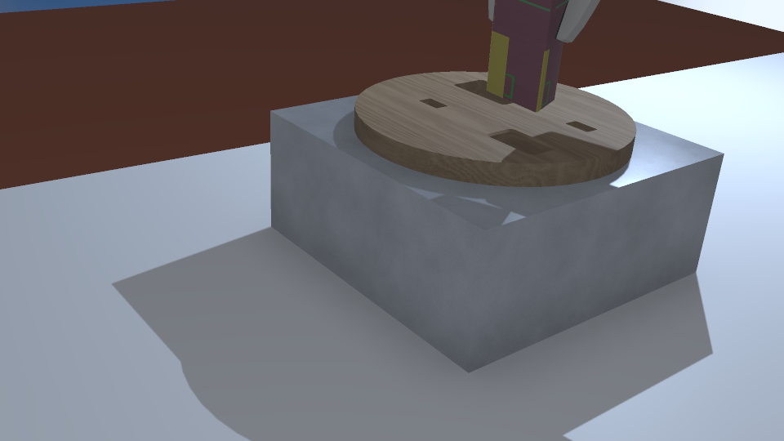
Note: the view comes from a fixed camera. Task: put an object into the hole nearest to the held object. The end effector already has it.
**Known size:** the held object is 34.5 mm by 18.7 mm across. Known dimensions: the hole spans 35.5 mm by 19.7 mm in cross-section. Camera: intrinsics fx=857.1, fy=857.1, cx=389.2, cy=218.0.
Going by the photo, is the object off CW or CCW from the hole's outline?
It's off 11° CCW.

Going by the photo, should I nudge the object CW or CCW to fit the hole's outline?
Nudge it 11° CW.

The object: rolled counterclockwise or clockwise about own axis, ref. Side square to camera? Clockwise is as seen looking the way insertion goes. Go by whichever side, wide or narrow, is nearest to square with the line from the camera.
clockwise

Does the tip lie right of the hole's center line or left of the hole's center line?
left

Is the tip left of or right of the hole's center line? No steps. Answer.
left

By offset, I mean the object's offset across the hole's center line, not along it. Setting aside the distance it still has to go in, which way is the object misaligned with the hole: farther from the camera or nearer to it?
Nearer

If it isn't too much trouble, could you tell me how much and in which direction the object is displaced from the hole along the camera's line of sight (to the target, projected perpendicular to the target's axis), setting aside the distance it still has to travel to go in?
4.2 mm toward the camera

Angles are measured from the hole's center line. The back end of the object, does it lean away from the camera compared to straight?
No

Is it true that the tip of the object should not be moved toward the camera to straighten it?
No

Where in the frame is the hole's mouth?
(521, 141)

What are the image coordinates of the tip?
(520, 95)

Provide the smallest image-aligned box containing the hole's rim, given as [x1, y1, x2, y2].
[487, 129, 555, 154]

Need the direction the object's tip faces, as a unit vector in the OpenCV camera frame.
[-0.01, 0.76, 0.65]

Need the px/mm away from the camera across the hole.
0.6

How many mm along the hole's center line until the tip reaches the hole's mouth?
28.4 mm

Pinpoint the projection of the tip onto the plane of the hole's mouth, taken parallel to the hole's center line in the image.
(514, 143)

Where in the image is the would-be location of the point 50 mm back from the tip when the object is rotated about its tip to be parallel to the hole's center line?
(531, 5)
